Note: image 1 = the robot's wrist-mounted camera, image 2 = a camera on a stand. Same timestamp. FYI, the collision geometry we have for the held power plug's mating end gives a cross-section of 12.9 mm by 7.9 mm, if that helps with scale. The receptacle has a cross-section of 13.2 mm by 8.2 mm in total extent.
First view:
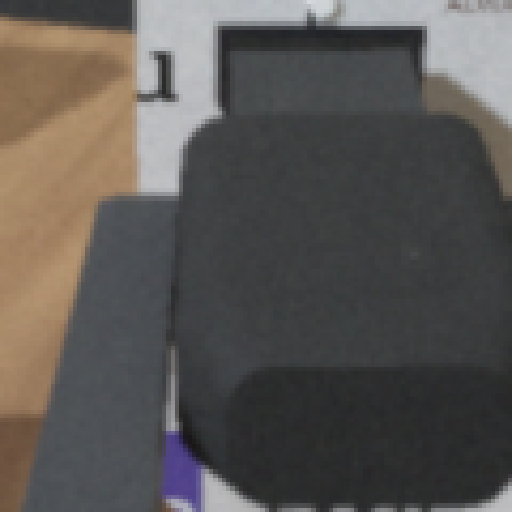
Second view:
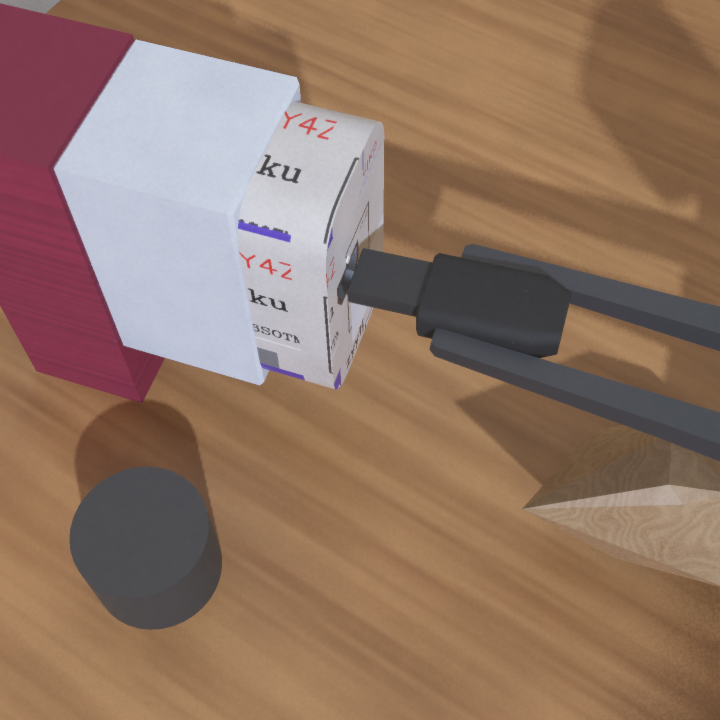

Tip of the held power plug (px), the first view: (318, 100)
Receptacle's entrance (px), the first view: (318, 90)
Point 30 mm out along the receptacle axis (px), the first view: (329, 271)
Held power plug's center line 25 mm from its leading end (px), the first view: (339, 235)
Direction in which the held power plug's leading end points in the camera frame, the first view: [0.04, -0.39, 0.92]
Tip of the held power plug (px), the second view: (355, 278)
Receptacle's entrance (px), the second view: (348, 276)
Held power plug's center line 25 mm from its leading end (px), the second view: (456, 300)
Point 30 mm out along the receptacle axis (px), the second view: (467, 308)
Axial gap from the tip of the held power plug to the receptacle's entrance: 2.0 mm
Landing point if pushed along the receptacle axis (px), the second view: (348, 276)
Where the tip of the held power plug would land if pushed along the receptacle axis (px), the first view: (318, 90)
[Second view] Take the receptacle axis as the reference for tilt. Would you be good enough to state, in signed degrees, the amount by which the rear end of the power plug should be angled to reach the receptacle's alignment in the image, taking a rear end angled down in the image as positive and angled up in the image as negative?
+3°
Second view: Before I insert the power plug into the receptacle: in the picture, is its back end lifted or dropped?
Lifted
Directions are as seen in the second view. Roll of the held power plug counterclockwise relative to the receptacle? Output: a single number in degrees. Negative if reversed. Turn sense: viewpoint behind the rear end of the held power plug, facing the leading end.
1
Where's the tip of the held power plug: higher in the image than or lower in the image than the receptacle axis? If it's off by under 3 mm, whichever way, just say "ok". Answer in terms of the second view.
ok
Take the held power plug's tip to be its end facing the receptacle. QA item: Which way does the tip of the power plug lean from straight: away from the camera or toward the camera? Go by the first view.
The tip leans 2° away from the camera.
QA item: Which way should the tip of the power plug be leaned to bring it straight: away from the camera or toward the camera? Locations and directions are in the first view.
The tip should be leaned 2° toward the camera.
